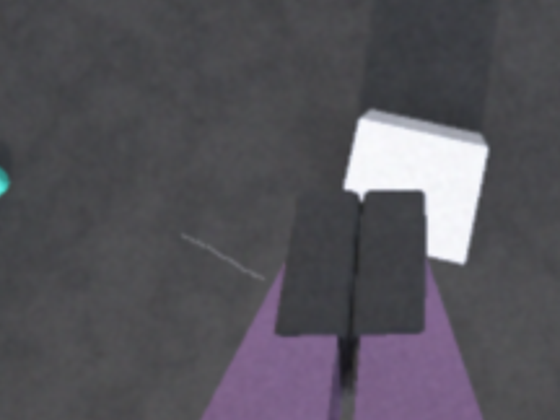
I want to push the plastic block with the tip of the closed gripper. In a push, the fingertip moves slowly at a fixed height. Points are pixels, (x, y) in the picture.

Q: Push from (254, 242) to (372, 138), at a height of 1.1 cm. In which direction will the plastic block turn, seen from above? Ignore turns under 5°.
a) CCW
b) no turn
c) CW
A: c
